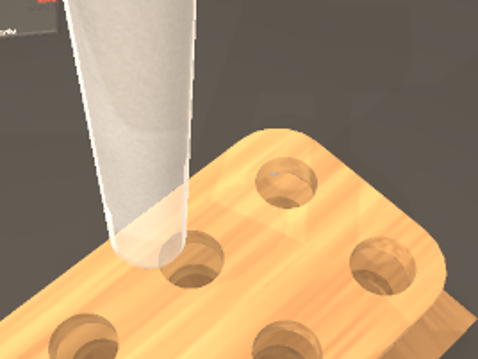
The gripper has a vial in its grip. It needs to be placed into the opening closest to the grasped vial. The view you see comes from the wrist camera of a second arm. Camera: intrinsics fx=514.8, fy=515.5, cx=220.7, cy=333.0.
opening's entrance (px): (191, 258)
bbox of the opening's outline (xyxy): [158, 230, 224, 288]
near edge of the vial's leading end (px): (153, 266)
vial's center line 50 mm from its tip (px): (136, 70)
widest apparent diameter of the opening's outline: 66 px
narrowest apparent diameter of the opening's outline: 58 px
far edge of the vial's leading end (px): (143, 210)
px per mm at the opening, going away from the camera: 3.0
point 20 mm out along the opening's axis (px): (186, 221)
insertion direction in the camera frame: [0.00, 0.35, 0.94]
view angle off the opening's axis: 29 degrees
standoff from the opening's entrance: 21.5 mm
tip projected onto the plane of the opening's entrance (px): (158, 276)

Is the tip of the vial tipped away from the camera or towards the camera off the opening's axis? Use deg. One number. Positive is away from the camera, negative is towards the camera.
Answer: -2

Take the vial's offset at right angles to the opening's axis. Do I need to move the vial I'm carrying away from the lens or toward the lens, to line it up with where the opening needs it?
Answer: I need to move it away from the lens.

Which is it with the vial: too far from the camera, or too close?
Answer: Too close to the camera, 3.8 mm.

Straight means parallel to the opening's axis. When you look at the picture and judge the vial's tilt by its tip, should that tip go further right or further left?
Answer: The tip should go further right.

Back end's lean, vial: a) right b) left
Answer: a
